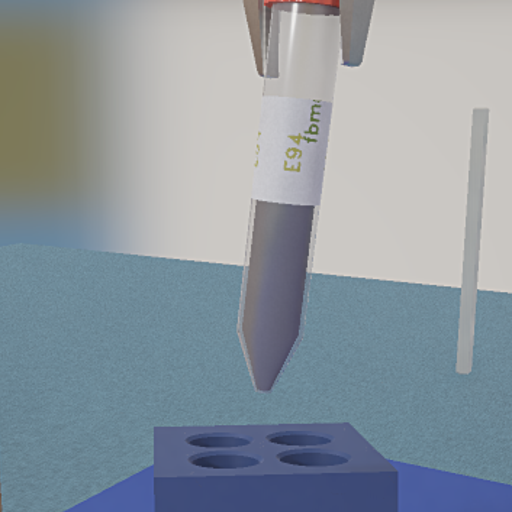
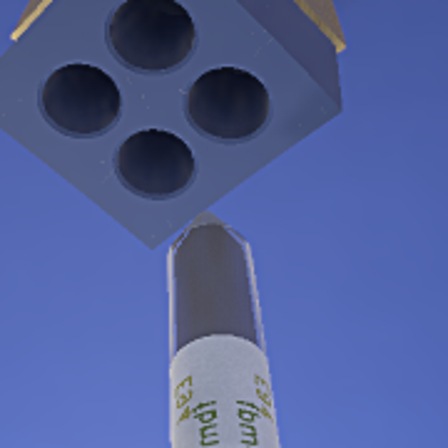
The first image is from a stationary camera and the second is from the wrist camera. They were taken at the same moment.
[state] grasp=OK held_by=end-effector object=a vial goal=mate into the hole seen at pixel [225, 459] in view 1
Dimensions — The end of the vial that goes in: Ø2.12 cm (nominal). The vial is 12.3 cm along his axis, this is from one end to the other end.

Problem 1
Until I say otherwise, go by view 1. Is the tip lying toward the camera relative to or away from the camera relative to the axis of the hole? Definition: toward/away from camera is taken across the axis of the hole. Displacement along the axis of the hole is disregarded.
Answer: Toward
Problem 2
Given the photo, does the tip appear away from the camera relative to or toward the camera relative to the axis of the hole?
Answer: Toward
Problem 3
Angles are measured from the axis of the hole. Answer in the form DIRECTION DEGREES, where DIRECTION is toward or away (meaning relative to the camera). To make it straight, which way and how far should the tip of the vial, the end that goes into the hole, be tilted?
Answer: toward 5
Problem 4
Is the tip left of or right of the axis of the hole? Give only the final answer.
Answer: Right
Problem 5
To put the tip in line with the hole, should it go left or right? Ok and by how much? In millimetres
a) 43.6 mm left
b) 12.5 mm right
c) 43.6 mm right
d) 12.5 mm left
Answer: d
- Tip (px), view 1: (263, 391)
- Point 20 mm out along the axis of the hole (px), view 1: (225, 401)
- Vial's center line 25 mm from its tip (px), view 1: (272, 315)
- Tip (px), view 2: (206, 218)
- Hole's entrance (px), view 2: (154, 164)
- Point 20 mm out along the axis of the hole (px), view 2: (143, 198)
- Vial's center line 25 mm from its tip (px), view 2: (211, 272)
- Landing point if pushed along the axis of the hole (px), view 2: (215, 174)
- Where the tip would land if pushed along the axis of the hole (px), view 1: (263, 468)
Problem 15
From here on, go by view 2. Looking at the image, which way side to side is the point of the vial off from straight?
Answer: Left
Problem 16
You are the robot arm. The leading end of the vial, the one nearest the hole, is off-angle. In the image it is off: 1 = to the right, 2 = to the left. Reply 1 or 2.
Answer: 2
